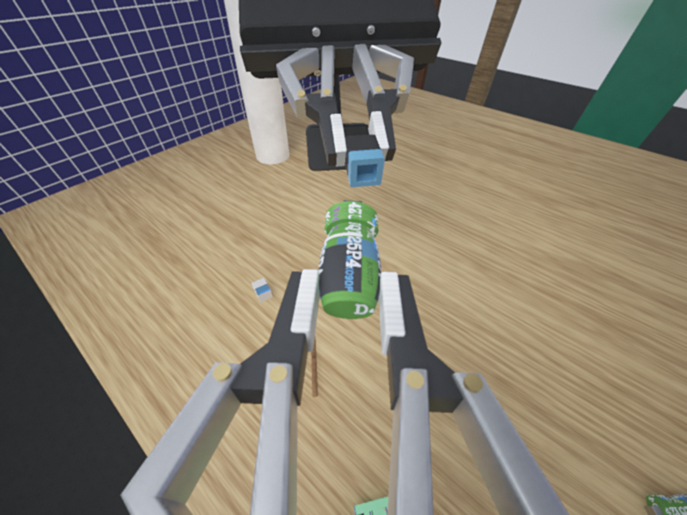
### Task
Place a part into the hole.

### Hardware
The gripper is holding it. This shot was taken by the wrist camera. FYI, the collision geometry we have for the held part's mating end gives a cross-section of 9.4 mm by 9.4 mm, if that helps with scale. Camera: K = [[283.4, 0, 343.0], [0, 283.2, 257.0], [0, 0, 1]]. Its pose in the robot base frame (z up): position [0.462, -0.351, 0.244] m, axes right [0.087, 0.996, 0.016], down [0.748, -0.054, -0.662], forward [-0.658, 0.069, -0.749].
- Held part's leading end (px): (352, 208)
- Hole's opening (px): (366, 173)
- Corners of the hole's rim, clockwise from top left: (357, 165), (377, 164), (375, 180), (356, 182)
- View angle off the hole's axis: 40°
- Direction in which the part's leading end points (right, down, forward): [0.04, -0.69, 0.72]
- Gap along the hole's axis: 20.1 mm
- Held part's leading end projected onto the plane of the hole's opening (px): (346, 182)
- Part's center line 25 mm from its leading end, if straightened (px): (360, 246)
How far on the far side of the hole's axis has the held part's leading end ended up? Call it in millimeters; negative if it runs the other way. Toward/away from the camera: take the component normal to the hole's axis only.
1.9
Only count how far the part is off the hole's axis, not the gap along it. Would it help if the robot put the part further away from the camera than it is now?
No
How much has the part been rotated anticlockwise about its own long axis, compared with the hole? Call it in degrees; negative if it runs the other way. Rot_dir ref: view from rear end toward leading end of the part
-3
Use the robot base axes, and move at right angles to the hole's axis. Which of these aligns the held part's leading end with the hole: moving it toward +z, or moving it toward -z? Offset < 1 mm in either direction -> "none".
+z
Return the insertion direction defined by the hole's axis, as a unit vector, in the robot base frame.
[-0.99, -0.06, 0.10]
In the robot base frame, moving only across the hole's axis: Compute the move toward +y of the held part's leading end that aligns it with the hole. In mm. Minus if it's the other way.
11.0
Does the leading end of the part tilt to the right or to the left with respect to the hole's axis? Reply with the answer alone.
Right
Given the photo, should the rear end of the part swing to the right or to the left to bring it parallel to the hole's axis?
Right
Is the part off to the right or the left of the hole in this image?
The left
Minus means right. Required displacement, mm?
-12.0 mm
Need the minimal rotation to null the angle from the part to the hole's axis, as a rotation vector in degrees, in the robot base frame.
[0, 10, 11]
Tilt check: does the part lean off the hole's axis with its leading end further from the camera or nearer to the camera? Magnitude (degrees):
Further, 13°
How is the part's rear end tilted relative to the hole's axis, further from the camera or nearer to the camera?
Nearer
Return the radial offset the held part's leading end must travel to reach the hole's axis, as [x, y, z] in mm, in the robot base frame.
[-0.1, 11.0, 5.1]
